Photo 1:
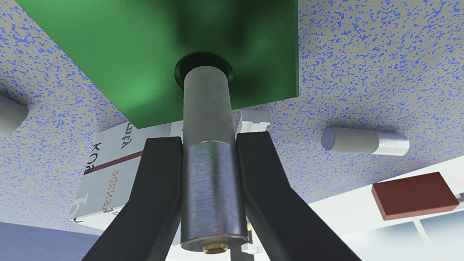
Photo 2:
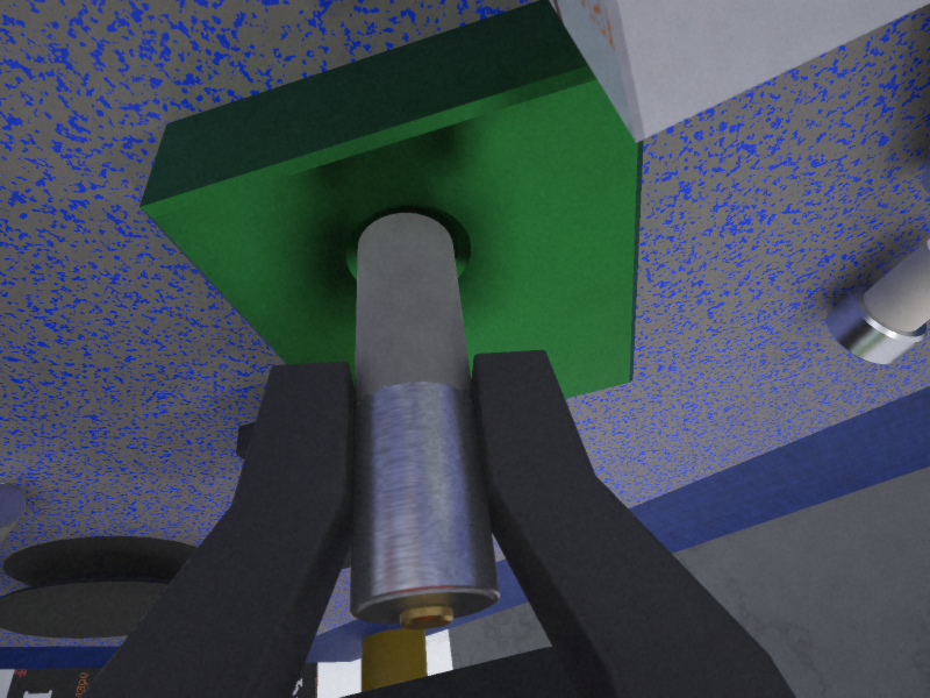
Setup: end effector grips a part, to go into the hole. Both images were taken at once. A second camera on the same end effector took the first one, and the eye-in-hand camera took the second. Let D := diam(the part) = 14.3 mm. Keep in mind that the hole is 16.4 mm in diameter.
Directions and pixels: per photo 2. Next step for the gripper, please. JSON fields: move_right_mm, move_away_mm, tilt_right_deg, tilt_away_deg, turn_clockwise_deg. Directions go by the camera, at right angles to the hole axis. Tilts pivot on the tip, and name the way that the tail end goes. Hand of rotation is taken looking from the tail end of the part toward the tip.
{"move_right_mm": 0.4, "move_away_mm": 2.0, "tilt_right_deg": 3, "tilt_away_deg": 0, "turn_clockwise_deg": 0}
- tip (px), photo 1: [206, 82]
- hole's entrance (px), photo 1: [204, 76]
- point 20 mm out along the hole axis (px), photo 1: [203, 124]
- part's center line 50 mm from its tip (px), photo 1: [215, 245]
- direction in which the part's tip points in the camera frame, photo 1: [-0.10, -0.80, 0.60]
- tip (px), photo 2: [405, 249]
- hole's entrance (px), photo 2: [409, 255]
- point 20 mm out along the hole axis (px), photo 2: [423, 359]
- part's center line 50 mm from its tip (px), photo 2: [426, 609]
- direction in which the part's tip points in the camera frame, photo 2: [-0.10, -0.80, 0.60]
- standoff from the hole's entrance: 1 mm
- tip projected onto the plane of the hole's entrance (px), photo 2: [405, 245]
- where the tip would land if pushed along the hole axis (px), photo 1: [206, 81]
